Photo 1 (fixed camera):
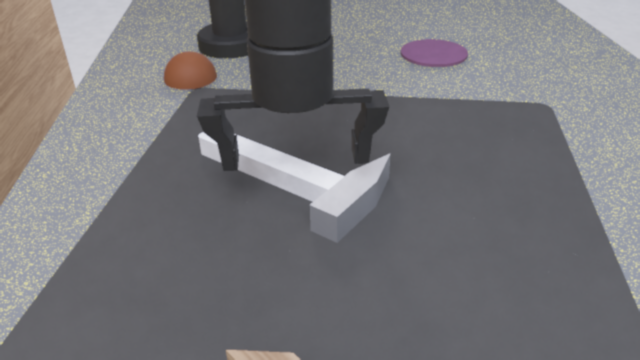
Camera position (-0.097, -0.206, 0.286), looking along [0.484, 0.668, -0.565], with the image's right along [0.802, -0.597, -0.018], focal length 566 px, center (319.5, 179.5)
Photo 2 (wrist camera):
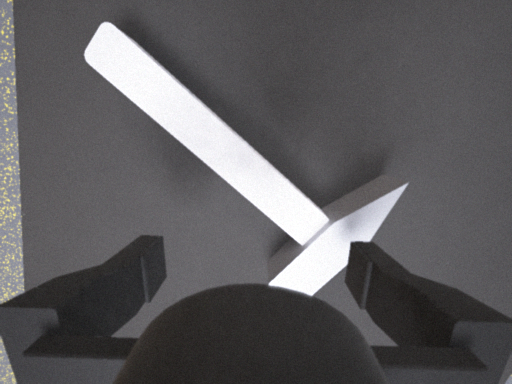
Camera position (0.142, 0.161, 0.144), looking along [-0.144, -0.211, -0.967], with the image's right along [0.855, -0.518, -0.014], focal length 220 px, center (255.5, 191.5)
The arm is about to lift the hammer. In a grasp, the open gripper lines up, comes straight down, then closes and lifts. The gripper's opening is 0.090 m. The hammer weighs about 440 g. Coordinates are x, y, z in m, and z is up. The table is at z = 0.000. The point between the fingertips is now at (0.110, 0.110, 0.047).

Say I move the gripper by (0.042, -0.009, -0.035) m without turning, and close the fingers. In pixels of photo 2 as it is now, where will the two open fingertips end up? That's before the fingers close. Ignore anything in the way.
(250, 207) and (393, 211)

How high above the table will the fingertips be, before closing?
0.013 m

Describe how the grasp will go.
A finger hits the hammer on the way in.

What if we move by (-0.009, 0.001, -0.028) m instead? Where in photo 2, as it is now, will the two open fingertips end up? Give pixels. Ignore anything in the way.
(172, 238) and (316, 242)

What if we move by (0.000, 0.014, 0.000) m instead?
(147, 233) and (334, 239)

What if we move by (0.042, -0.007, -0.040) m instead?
(248, 201) and (387, 205)

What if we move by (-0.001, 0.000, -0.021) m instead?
(178, 238) and (331, 242)

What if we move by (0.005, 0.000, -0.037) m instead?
(194, 222) and (331, 226)

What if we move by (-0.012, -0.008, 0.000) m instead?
(156, 278) and (332, 283)

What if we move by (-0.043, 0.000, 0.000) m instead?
(100, 293) and (272, 298)
